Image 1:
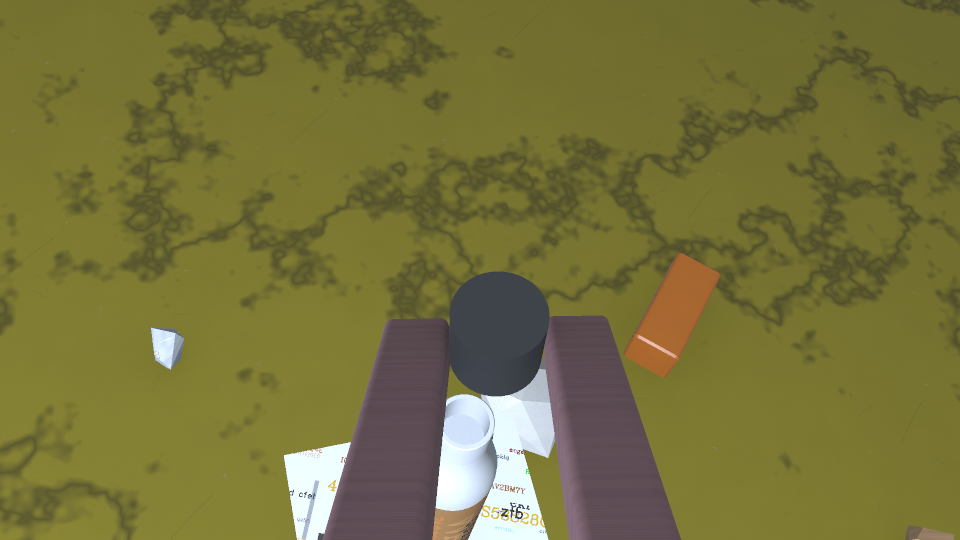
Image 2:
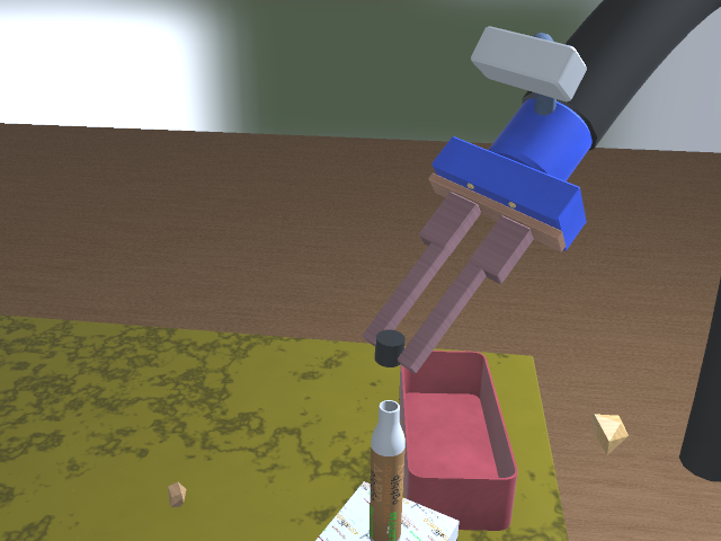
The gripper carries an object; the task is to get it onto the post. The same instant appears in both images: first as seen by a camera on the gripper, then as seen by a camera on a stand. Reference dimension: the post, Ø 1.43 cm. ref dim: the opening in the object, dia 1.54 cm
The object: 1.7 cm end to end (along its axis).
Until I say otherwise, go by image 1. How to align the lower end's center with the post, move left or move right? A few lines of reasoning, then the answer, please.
Lower end at (495, 354), post at (465, 421)
Gap along the axis ≈ 37.0 mm
Pushed straight on, it lands at (473, 420)
Its miss has a component of 7.3 px right
Scale that way ≈ 4.21 px/mm
Offset = 7.3 / 4.21 = 1.7 mm
=> Left
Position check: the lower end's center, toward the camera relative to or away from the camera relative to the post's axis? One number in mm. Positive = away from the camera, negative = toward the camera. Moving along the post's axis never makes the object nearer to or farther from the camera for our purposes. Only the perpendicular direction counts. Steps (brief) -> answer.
Image 1: lower end at (495, 354), post at (465, 421)
Image 2: lower end at (388, 359), post at (389, 406)
Let g be the gap along the axis, d the offset away from image 1's camera, and s the offset to the right in image 1
s ≈ 1.7 mm
In image 1 it looks 14.7 mm out along the axis: 0.38 g + 0.93 d - 0.01 s = 14.7
In image 2 it looks 30.5 mm out along the axis: 0.81 g - 0.32 d + 0.5 s = 30.5
Solving: g = 36.9 mm, d = 0.7 mm
=> +0.7
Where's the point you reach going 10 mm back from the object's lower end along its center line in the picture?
(497, 331)
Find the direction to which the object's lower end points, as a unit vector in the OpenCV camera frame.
[-0.04, 0.52, 0.85]
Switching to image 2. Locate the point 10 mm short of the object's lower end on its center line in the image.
(389, 346)
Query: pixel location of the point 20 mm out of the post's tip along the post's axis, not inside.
(390, 381)
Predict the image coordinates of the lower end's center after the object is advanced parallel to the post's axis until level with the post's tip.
(387, 405)
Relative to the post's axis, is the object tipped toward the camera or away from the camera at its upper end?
Toward
